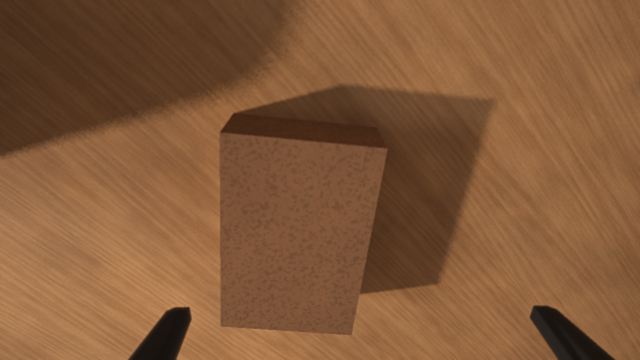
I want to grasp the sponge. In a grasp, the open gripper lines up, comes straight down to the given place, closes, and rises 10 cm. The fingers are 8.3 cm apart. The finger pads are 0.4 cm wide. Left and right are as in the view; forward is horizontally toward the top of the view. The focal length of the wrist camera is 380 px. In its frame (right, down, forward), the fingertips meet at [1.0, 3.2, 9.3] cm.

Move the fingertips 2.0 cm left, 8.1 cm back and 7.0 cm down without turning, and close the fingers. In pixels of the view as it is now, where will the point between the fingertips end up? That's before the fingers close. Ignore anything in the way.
[299, 332]

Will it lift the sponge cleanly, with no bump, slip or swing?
No.

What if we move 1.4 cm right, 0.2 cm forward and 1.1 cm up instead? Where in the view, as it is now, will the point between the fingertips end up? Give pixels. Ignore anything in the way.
[433, 340]

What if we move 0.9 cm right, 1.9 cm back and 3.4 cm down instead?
[374, 278]

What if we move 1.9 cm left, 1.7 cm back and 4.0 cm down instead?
[294, 264]

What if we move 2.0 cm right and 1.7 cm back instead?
[435, 358]

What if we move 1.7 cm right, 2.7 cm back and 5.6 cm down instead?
[385, 260]

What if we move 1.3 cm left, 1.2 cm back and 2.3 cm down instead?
[309, 286]
